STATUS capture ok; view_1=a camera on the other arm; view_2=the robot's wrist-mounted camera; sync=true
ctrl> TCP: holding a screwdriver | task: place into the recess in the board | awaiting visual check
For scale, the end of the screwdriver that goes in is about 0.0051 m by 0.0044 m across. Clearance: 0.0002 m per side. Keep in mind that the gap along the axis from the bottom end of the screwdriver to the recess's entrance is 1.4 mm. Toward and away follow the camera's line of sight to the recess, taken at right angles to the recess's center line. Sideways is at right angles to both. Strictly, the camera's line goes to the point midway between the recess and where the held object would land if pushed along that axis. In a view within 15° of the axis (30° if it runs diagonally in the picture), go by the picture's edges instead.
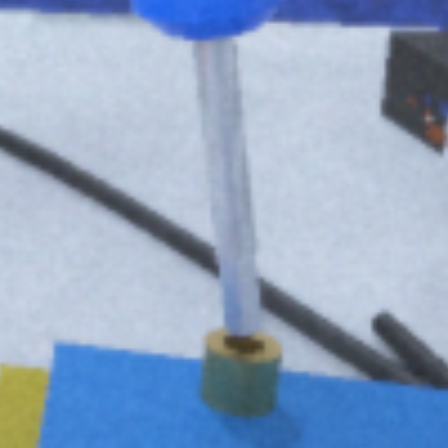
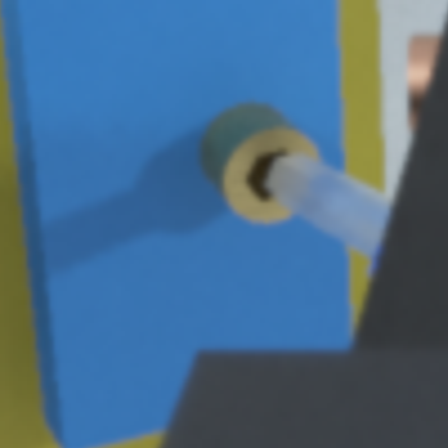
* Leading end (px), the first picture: [244, 329]
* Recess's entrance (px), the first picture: [243, 344]
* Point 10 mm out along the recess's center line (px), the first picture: [251, 266]
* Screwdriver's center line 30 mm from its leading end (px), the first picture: [219, 91]
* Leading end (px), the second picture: [290, 178]
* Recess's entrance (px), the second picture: [273, 175]
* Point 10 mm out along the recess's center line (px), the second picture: [313, 217]
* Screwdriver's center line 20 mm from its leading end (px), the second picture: [373, 223]
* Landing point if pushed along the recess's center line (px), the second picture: [285, 173]
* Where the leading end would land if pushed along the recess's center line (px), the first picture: [243, 340]
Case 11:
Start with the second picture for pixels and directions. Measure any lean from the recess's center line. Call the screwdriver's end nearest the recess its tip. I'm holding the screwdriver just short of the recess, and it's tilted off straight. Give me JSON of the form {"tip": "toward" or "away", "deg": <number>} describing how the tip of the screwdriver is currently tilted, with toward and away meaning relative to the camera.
{"tip": "away", "deg": 9}
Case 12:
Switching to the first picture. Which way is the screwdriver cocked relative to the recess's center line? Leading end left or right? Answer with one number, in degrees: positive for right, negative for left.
11
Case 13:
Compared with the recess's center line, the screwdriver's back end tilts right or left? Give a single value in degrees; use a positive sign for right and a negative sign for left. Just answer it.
-11
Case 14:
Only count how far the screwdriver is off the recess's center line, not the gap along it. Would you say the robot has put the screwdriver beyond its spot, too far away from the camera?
Yes
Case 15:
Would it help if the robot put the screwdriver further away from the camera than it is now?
No
